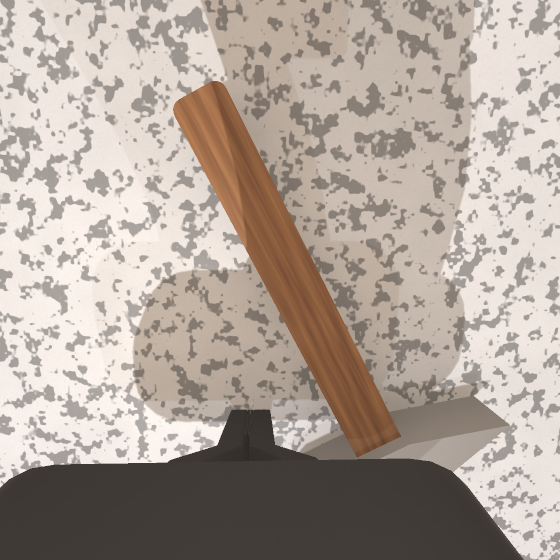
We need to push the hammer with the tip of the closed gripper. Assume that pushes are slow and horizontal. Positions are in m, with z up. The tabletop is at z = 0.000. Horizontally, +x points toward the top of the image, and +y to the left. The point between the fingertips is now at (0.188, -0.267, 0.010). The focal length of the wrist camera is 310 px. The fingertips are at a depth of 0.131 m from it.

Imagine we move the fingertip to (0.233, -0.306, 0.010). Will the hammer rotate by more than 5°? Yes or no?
Yes

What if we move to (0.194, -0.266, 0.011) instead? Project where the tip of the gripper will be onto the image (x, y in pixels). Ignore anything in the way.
(246, 412)

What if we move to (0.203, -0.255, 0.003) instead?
(222, 384)
